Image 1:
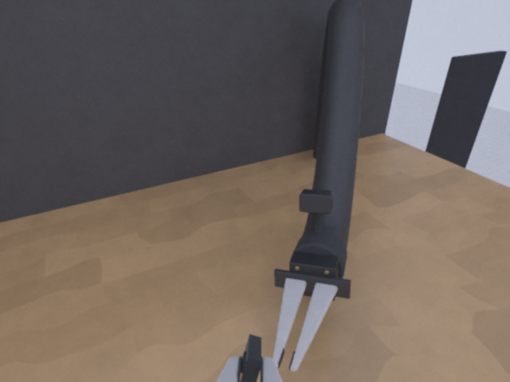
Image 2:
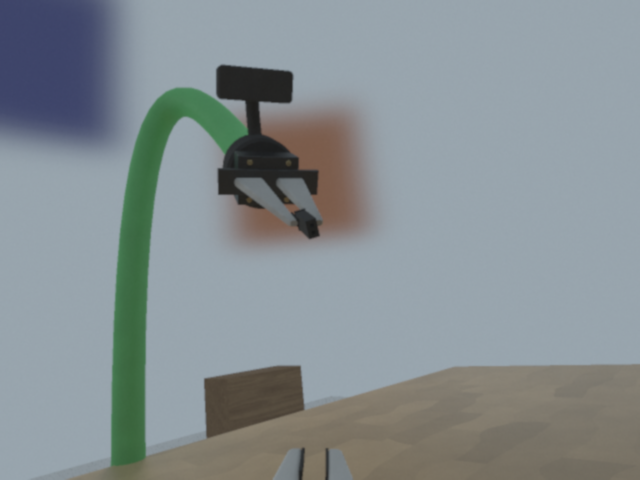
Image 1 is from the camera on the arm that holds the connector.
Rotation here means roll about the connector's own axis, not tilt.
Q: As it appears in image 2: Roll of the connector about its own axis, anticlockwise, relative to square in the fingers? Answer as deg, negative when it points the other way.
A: 16
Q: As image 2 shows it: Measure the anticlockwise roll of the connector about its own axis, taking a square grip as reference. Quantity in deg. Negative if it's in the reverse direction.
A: 16
